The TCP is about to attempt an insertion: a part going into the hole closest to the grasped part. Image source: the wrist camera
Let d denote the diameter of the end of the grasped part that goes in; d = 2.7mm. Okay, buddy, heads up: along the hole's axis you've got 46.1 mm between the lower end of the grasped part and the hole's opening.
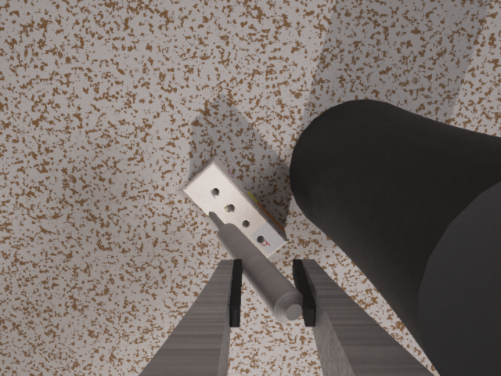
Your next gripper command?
Swing the part's tail end 20 degrees left, pivoting on its tip. Shift the part 0.20 cm left and 0.34 cm down in the image. Then slide it straight in.

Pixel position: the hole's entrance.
x=215, y=191

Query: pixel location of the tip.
x=209, y=212

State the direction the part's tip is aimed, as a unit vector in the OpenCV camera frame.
[-0.34, -0.21, 0.92]

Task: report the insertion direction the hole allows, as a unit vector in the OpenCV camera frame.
[0.00, -0.22, 0.98]

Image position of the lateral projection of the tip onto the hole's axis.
x=204, y=220

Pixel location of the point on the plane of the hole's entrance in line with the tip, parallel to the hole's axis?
x=219, y=185
